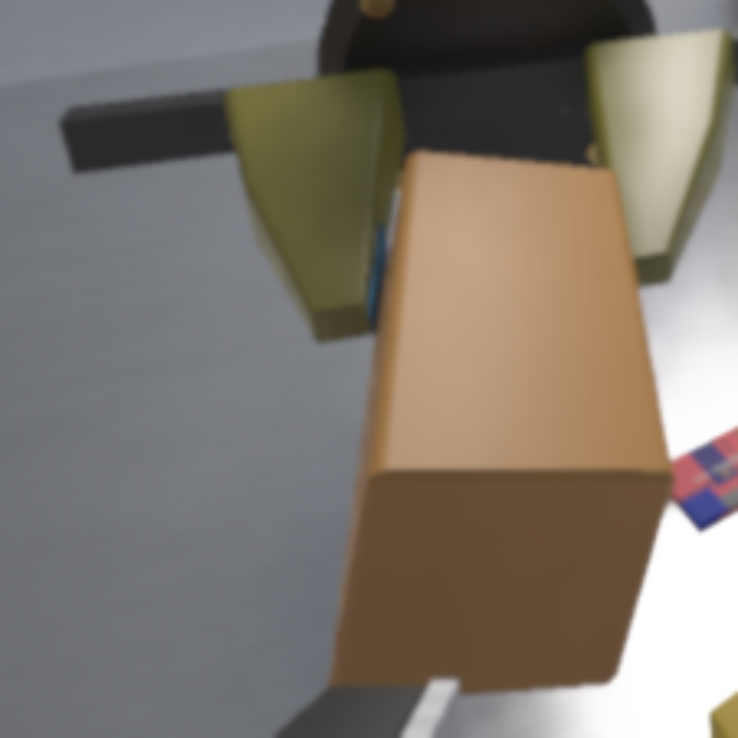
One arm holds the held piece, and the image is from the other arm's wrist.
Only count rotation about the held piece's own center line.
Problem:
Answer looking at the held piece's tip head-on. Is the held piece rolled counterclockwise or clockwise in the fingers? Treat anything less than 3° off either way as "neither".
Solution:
Clockwise
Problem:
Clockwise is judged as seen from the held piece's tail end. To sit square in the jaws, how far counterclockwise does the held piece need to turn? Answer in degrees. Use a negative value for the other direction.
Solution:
-16
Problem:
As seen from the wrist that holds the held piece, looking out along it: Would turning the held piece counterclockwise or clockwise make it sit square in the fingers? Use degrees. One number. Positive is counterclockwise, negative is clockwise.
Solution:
-16
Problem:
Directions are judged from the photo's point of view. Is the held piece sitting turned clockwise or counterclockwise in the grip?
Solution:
Clockwise
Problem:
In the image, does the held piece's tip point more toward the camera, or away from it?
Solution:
Toward
